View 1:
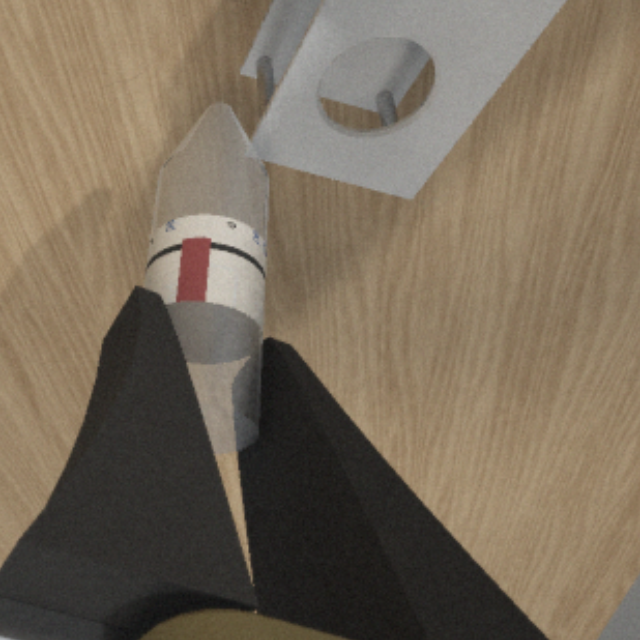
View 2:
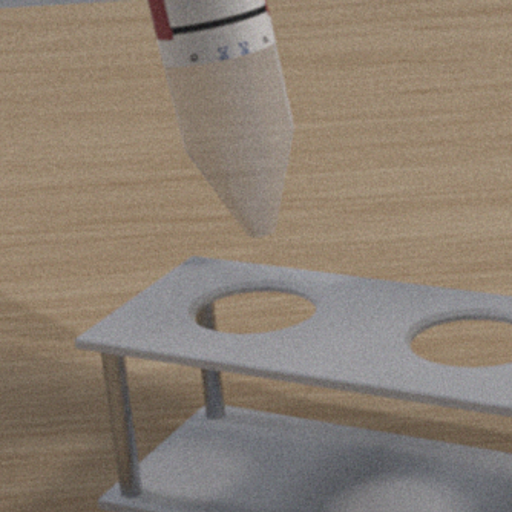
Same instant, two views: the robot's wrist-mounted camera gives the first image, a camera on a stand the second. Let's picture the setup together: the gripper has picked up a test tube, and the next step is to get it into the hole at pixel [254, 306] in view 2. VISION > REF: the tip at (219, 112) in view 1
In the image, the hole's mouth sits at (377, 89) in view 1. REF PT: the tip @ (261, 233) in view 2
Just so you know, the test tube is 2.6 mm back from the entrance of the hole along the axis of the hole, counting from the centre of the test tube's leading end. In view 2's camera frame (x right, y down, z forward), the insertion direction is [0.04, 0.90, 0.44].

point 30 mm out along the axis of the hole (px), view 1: (395, 165)
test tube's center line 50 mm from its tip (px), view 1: (205, 268)
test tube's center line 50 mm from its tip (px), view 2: (214, 31)
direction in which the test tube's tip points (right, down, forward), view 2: [0.19, 0.91, 0.36]
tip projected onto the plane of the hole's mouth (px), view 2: (262, 243)
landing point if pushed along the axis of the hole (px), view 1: (219, 106)

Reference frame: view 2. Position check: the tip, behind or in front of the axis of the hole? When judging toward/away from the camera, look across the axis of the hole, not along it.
behind

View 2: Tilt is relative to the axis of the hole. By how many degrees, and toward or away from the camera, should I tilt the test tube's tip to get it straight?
5 degrees, away from the camera.

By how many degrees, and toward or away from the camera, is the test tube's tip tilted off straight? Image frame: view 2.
5 degrees, toward the camera.

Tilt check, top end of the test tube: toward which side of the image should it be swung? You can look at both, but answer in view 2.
Right

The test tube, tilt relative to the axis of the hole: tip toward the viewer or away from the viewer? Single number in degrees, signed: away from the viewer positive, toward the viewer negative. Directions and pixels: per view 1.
-8

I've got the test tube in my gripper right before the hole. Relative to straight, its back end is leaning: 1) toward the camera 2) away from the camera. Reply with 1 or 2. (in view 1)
2
